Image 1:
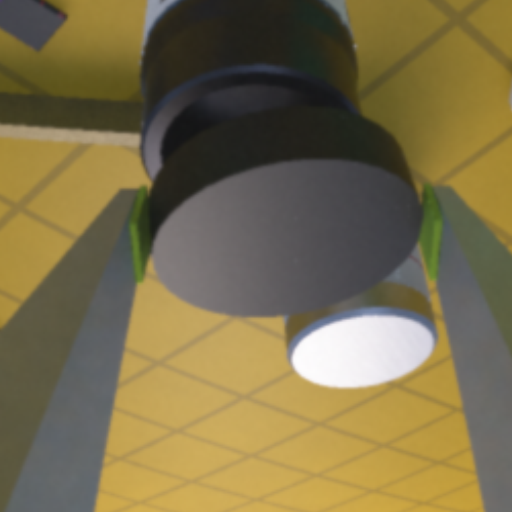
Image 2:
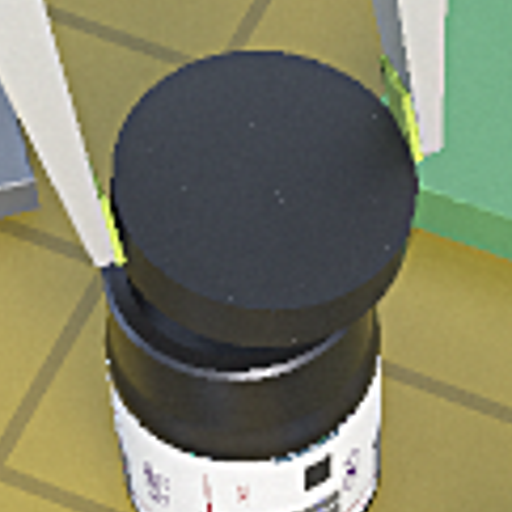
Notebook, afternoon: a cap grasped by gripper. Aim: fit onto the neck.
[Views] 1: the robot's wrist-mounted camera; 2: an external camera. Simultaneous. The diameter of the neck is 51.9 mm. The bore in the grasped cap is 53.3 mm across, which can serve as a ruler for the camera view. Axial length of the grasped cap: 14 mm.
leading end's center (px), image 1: (279, 196)
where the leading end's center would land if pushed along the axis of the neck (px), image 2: (262, 254)
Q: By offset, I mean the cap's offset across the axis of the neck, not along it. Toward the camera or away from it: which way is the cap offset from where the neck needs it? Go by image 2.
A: Away
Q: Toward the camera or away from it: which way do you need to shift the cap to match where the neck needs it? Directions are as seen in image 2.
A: Toward
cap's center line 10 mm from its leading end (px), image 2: (263, 188)
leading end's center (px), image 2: (259, 217)
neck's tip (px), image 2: (236, 261)
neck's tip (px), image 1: (253, 155)
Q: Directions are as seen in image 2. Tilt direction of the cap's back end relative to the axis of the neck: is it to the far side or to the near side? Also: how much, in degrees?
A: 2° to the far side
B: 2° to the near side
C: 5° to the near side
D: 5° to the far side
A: B
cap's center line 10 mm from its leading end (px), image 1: (287, 233)
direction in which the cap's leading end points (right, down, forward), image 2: [-0.10, 0.44, 0.89]
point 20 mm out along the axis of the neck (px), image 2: (231, 202)
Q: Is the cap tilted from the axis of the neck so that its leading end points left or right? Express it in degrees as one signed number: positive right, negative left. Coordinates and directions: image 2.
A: -6
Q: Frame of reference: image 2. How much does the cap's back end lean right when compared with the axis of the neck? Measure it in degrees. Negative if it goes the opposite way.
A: +6
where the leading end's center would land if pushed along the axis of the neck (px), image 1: (276, 155)
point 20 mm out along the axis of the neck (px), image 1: (257, 223)
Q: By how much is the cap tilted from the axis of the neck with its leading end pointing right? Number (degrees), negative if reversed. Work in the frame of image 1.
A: -5
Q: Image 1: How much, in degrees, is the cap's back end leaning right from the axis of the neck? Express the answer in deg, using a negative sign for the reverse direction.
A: +5
